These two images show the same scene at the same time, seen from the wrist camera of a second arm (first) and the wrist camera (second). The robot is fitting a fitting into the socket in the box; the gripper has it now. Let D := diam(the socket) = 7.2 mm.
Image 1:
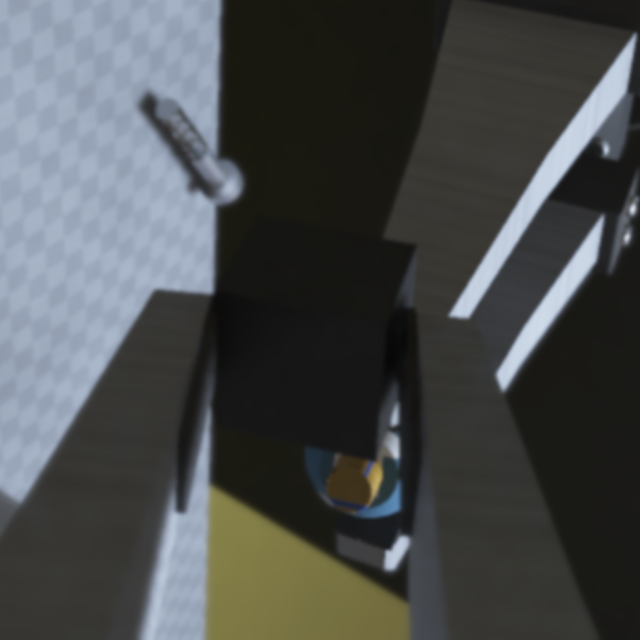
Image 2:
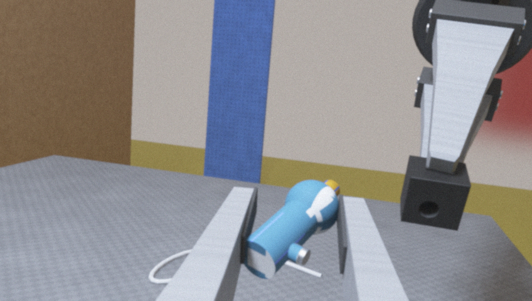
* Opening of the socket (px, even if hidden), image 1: (314, 301)
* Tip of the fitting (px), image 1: (349, 490)
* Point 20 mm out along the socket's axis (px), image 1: (354, 215)
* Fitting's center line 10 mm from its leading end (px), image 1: (362, 464)
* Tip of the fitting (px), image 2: (332, 188)
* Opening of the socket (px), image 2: (428, 209)
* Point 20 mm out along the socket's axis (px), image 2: (432, 245)
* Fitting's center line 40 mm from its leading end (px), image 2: (267, 249)
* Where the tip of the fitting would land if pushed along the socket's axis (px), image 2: (333, 182)
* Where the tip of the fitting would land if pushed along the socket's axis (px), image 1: (342, 510)

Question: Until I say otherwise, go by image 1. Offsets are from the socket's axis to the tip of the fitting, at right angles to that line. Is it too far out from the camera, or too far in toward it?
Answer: Too far out from the camera, 32.6 mm.

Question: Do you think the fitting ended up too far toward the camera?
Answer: No

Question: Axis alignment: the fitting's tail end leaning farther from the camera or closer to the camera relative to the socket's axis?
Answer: Farther

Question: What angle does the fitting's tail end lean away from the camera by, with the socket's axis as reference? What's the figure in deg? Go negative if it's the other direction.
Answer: 21

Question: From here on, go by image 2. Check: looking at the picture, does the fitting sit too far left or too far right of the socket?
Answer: Too far left
